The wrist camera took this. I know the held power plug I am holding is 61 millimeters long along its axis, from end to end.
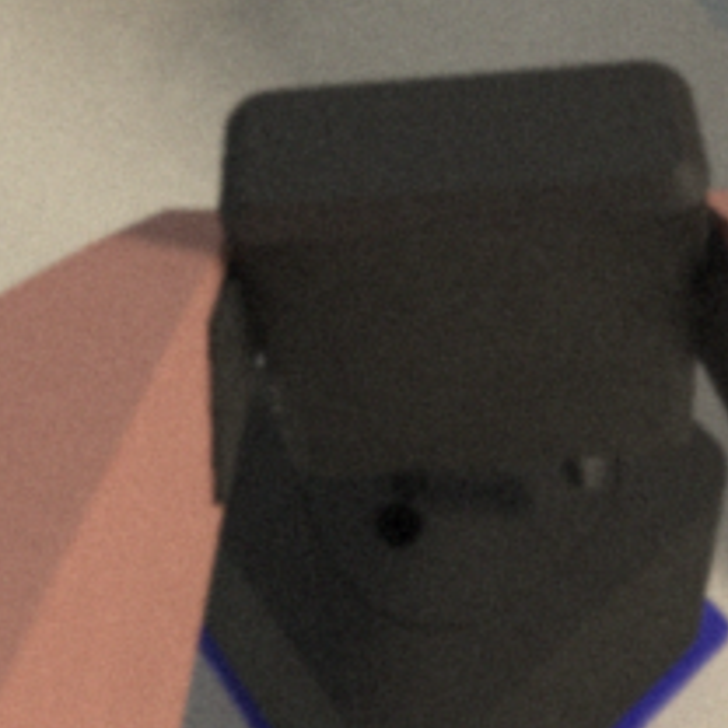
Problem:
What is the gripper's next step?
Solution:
Swing the held power plug's top 4 degrees right and 5 degrees away from the camera, pivoting on its lower end. Roll it 38 degrees counterclockwise, as seen from its top. Move the held power plug 4 mm left and 5 mm away from the camera. Then slide it straight in.
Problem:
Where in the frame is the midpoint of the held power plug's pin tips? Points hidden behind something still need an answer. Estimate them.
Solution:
[496, 476]
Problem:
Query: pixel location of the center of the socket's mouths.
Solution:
[463, 468]
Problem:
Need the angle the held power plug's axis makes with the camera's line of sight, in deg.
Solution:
25 degrees
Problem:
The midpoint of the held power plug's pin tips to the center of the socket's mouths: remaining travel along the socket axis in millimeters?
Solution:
7 mm
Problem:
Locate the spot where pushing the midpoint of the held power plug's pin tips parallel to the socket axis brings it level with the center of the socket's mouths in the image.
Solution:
[495, 509]
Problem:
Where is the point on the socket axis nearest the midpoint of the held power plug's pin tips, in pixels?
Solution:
[463, 434]
